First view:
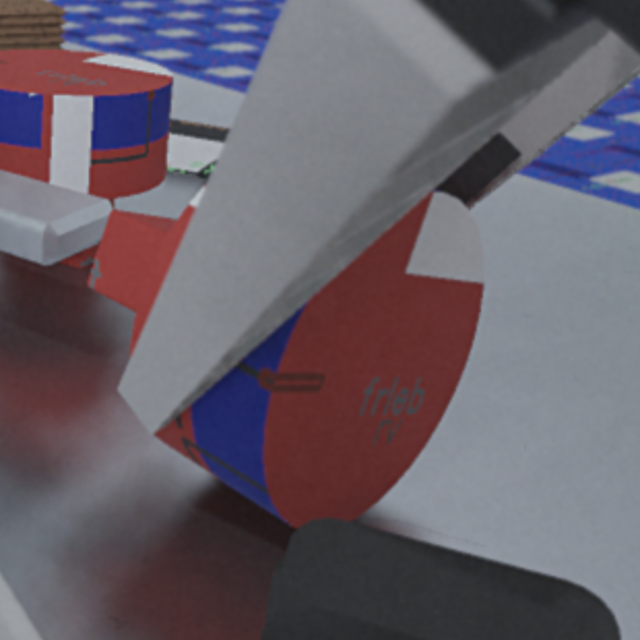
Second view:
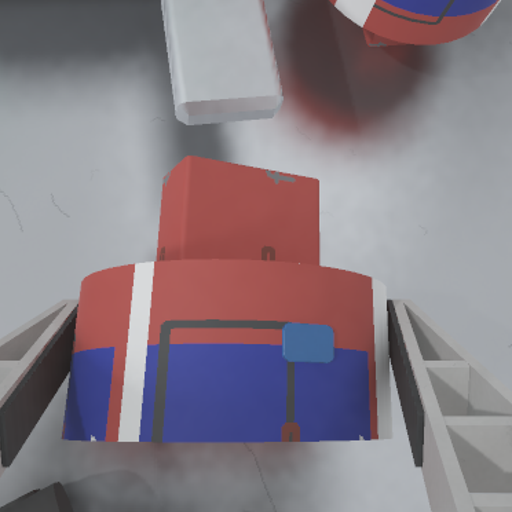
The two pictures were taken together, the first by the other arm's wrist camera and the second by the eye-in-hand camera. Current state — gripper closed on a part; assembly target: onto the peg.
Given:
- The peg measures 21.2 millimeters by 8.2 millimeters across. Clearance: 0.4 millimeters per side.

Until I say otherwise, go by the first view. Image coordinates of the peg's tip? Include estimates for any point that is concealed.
(86, 234)

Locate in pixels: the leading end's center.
(148, 253)

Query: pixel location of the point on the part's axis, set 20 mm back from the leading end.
(240, 297)

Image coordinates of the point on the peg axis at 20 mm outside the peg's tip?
(183, 264)

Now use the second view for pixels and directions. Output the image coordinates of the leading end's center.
(241, 178)

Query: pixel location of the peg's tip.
(231, 117)

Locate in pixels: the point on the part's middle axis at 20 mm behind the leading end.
(237, 283)

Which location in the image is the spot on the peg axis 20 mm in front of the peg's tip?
(247, 212)

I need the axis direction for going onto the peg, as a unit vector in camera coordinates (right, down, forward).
[-0.19, -0.90, 0.39]

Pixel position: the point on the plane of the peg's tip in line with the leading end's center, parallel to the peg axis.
(231, 117)

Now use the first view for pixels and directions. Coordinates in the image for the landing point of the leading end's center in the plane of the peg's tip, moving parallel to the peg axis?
(86, 234)

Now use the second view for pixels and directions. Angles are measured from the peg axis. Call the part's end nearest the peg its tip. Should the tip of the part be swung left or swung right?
It should be swung left.

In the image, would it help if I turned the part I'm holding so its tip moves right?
No

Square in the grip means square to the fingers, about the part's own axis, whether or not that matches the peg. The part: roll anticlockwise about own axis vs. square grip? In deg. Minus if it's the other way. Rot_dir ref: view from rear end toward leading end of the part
-29

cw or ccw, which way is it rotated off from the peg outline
cw

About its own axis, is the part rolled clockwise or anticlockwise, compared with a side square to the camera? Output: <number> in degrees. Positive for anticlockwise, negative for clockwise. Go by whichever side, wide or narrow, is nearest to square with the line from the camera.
-23
